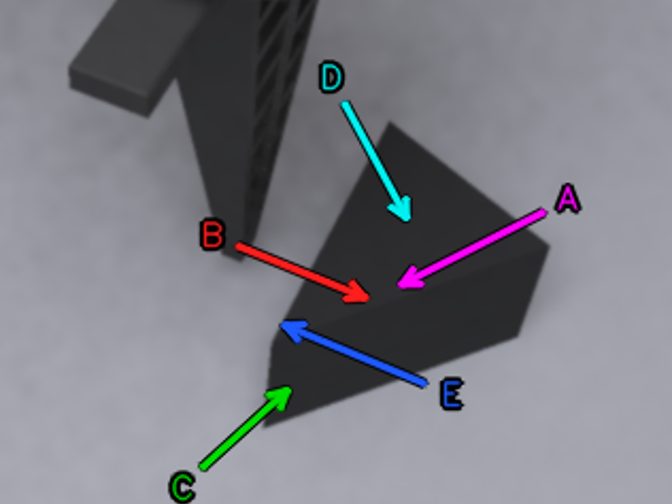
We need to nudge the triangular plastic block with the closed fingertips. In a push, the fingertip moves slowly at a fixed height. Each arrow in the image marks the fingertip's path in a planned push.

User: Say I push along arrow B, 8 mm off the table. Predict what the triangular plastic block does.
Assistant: It slides along with almost no turn.
